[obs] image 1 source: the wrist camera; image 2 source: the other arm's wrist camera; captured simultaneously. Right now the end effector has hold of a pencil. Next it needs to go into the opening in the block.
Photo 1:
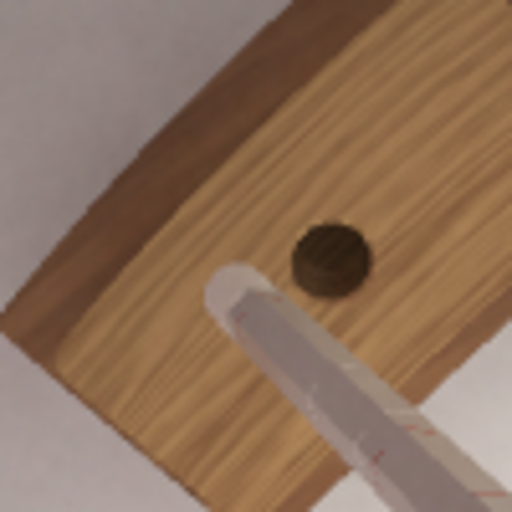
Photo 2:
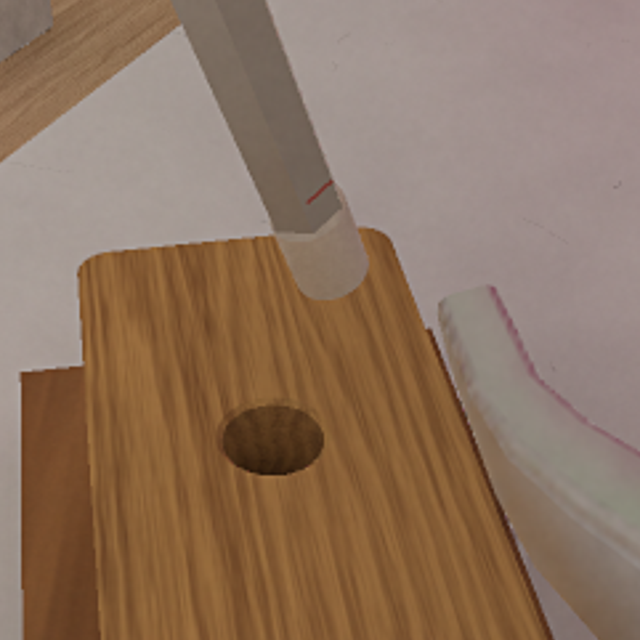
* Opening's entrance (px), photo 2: x=273, y=435
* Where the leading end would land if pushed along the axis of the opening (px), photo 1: x=242, y=271
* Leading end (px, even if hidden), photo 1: x=233, y=292
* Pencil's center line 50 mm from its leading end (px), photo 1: x=335, y=392
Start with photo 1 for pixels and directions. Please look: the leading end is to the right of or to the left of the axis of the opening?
Left
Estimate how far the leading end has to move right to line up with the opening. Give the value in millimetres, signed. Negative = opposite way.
16.2
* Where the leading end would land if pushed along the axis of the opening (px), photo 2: x=330, y=372
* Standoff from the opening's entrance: 18.3 mm
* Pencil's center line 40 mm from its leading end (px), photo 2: x=244, y=59
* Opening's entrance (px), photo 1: x=330, y=262
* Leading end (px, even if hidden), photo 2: x=333, y=274
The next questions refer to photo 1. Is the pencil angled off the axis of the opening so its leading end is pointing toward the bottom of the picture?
No
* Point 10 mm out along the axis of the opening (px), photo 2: x=272, y=382
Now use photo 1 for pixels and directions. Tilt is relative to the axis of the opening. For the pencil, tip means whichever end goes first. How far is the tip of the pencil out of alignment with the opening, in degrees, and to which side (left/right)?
20 degrees, left
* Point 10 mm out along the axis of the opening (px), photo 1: x=329, y=273
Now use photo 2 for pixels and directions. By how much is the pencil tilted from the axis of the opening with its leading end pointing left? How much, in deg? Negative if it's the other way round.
-16
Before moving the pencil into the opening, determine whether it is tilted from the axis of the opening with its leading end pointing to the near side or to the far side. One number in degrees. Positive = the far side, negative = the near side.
15
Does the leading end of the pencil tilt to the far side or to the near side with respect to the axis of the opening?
Far side
